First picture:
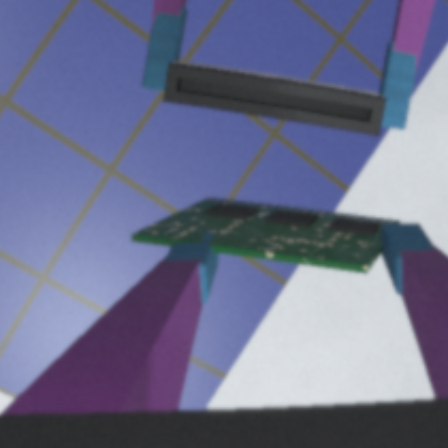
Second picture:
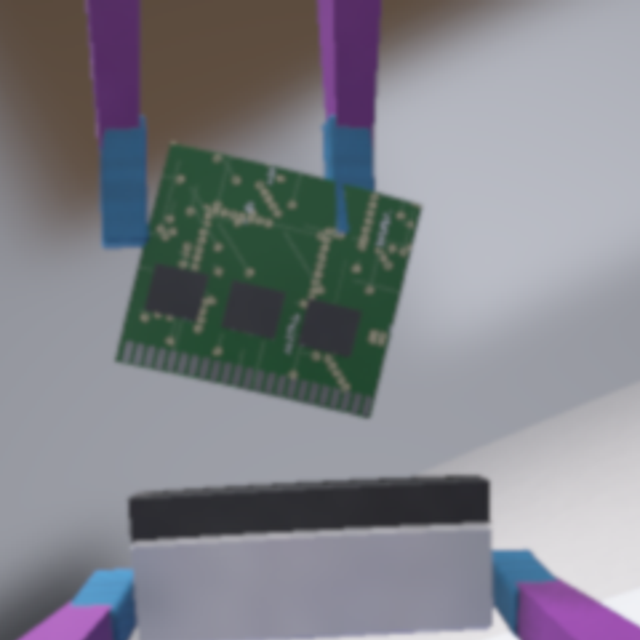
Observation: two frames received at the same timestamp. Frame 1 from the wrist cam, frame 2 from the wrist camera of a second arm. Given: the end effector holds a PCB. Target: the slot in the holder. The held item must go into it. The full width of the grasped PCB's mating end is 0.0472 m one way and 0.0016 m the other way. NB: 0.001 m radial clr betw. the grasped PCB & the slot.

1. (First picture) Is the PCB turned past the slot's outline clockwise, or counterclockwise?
counterclockwise
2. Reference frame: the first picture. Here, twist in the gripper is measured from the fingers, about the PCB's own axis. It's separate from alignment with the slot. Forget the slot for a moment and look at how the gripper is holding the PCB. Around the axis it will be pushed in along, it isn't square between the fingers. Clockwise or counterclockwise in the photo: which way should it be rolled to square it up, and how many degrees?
counterclockwise, 6 degrees
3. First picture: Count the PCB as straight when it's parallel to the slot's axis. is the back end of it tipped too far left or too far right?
left
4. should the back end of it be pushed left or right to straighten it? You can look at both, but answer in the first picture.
right
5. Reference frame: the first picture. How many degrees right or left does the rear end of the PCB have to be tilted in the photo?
16° right.
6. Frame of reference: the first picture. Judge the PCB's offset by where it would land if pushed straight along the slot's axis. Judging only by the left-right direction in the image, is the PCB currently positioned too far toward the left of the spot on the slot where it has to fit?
No
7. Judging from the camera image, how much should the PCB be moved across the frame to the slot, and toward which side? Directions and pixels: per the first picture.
6.3 mm toward the left
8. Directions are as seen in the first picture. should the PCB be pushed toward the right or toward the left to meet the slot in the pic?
toward the left
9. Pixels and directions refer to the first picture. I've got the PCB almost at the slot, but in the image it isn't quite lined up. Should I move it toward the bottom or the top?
top
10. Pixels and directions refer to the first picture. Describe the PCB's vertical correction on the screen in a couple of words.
Move it up
